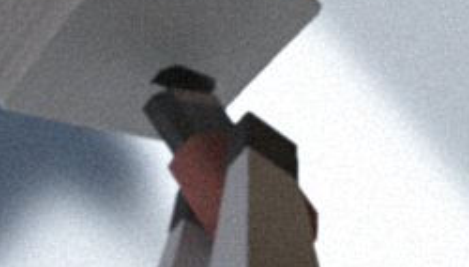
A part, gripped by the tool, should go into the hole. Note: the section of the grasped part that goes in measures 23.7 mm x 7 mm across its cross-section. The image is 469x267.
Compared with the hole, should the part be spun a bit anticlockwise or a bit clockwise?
clockwise
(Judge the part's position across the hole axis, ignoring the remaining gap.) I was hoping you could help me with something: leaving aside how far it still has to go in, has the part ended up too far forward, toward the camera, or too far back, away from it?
forward
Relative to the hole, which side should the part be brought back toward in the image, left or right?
Right
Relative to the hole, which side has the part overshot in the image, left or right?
Left
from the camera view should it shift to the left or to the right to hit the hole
to the right
